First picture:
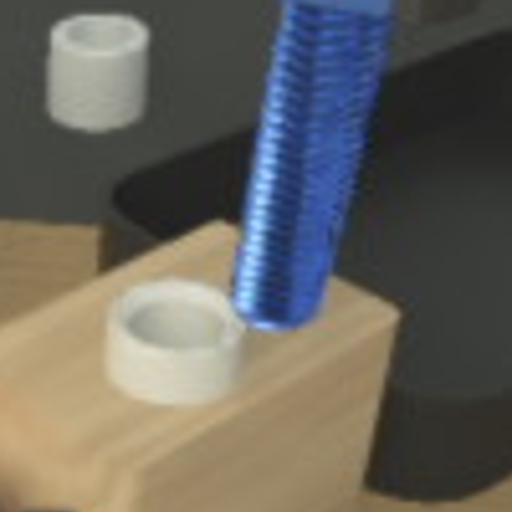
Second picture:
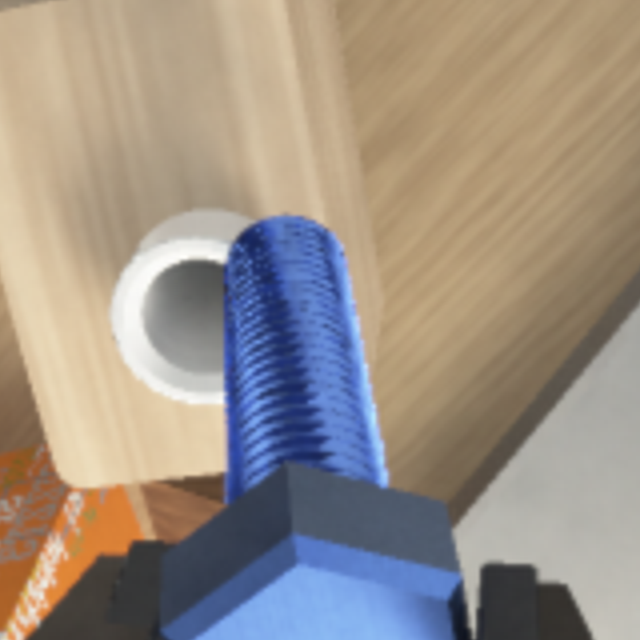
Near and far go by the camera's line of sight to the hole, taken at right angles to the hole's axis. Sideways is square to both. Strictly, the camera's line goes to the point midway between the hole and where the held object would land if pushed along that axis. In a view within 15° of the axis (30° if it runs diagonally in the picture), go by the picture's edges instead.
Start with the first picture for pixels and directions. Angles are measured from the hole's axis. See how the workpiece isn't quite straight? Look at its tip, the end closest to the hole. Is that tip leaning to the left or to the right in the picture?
Left
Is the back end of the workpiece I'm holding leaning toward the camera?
Yes.
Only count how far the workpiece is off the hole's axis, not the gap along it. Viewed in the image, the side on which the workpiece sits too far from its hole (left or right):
Right
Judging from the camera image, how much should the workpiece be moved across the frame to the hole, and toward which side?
16.3 mm toward the left
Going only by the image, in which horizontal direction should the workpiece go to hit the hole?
Leftward
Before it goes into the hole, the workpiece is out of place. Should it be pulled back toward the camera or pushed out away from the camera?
Pushed out
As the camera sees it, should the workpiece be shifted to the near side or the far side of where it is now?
the far side
